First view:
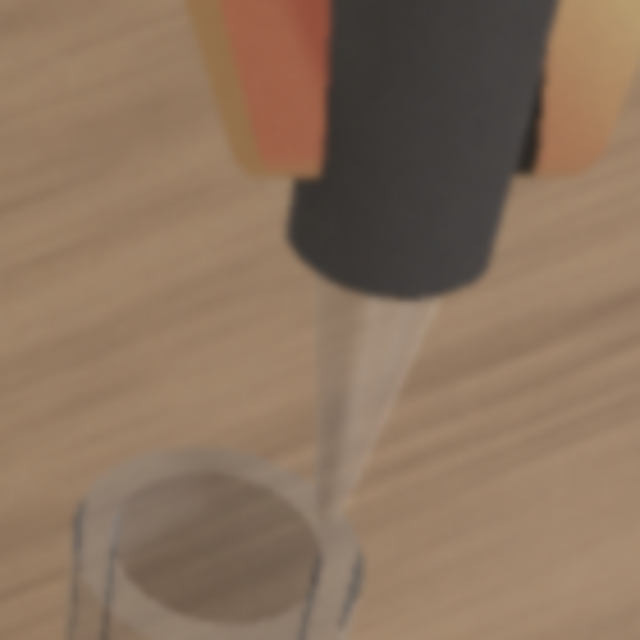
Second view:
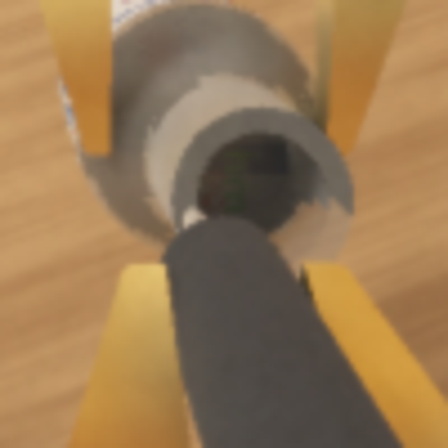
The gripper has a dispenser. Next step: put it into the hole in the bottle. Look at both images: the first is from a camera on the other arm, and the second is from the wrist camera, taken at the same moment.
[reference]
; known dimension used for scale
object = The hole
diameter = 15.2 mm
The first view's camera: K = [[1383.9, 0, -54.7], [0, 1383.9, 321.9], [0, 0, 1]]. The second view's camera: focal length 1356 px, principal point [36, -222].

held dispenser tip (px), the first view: [327, 516]
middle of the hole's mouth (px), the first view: [216, 543]
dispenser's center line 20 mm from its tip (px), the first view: [376, 289]
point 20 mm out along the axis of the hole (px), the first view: [252, 327]
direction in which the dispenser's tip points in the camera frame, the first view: [-0.01, 0.83, 0.56]
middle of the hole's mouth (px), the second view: [262, 200]
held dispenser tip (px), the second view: [191, 216]
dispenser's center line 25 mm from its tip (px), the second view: [224, 288]
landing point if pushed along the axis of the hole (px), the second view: [190, 214]
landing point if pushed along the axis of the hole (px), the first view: [324, 528]
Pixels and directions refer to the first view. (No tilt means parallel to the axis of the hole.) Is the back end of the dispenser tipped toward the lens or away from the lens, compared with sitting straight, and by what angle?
Away from the lens, 3°
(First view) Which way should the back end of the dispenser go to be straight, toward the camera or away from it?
Toward the camera, by 3°.
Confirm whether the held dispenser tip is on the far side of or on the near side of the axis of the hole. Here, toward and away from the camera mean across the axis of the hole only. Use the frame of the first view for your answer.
far side
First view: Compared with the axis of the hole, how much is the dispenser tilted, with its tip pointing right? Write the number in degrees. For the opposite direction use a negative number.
1
